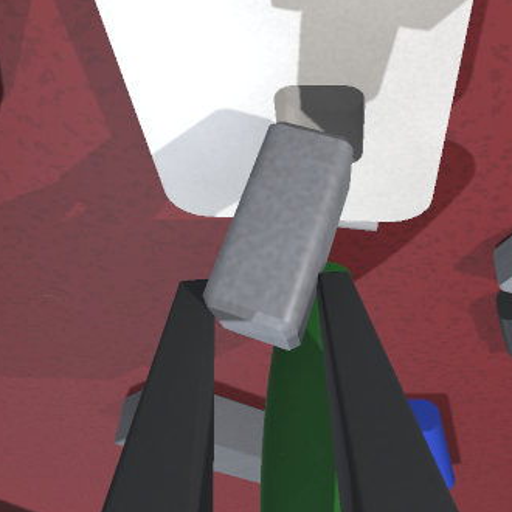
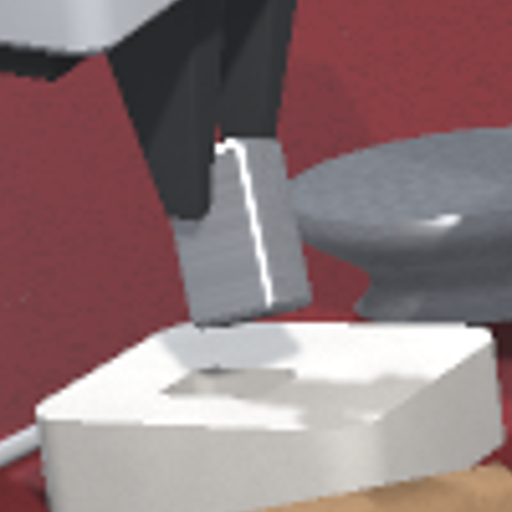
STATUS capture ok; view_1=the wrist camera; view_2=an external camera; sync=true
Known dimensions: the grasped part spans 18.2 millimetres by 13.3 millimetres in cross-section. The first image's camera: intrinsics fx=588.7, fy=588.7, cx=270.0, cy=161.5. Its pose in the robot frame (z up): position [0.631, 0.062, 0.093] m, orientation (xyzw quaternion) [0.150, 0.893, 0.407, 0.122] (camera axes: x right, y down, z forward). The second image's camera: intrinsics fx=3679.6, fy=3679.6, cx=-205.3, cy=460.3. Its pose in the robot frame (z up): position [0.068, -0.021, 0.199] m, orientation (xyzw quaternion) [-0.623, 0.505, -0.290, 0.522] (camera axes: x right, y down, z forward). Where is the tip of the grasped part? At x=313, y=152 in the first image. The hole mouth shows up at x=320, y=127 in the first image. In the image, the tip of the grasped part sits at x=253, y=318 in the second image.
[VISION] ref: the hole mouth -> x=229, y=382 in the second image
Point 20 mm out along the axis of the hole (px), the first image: x=314, y=218
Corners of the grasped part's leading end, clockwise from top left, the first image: x=278, y=120, x=347, y=137, x=344, y=181, x=284, y=165
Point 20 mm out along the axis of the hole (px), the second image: x=213, y=270
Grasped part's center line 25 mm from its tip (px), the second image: x=224, y=174
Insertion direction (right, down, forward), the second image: [0.17, 0.94, 0.29]
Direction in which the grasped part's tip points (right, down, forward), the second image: [0.19, 0.98, -0.06]
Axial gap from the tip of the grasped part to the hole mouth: 11 mm
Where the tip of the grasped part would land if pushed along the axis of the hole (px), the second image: x=261, y=382
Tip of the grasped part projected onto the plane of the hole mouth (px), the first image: x=316, y=103
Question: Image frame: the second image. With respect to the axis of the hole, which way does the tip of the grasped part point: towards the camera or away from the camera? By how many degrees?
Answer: Towards, 20°
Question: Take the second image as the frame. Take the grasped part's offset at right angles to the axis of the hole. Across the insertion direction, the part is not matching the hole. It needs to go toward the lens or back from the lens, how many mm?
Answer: Back from the lens, 3 mm.
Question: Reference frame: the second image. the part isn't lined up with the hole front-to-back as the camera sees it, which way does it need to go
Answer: back, away from the camera
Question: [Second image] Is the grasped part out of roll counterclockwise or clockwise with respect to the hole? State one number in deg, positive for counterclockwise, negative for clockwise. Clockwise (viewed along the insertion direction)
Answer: -3
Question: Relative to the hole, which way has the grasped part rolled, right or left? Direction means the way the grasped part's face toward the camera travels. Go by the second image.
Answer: Left
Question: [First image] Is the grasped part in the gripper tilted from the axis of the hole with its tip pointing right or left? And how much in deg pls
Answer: Right, 14°
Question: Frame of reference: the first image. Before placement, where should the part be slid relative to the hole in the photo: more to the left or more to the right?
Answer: It should be slid more to the right.
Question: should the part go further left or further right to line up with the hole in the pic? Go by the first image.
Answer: further right
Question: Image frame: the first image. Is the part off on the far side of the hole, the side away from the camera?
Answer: No
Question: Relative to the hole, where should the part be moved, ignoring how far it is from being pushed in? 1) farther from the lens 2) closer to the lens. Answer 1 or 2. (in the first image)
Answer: 1
